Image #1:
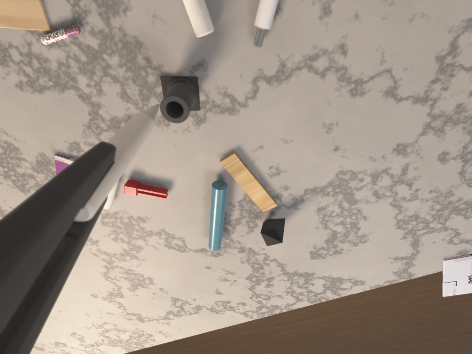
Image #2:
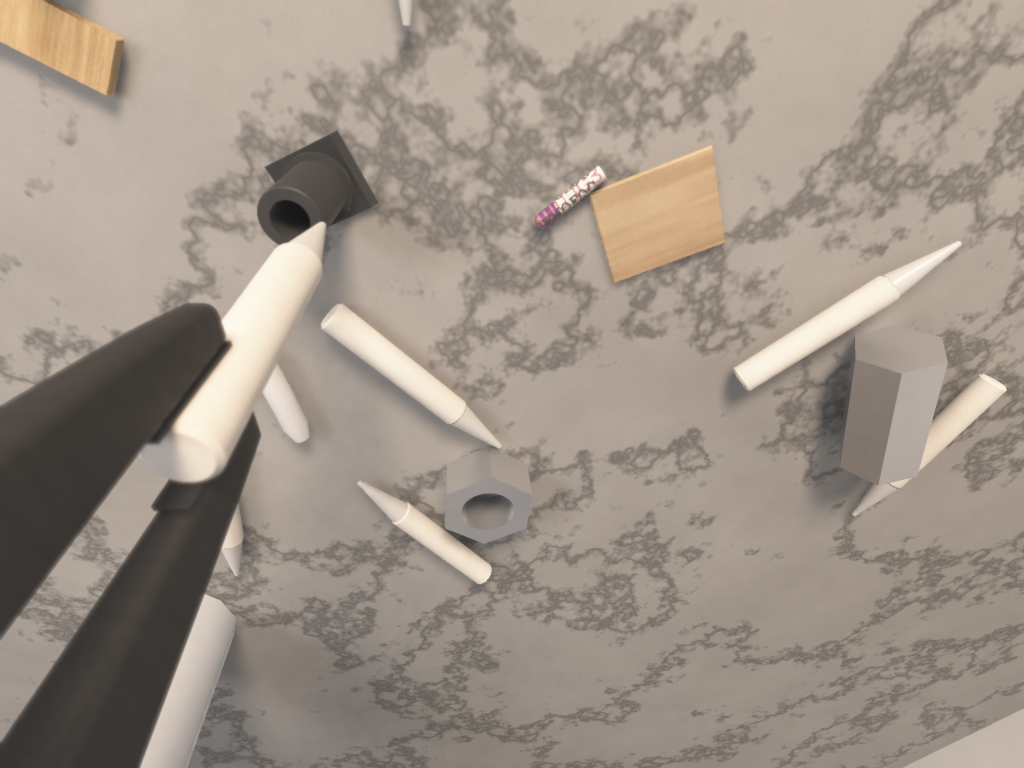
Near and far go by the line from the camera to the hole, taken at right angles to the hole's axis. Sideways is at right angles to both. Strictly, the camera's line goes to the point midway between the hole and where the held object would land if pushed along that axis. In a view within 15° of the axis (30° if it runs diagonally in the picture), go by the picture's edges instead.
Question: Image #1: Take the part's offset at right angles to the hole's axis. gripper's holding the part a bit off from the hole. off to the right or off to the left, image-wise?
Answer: to the left

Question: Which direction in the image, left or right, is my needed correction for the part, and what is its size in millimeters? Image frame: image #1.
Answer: Right, 9.8 mm

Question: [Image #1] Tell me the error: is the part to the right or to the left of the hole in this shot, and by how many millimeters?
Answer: To the left, 9.8 millimeters

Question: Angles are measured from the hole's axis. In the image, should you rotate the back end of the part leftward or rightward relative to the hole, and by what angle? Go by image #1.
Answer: Rightward, 3°
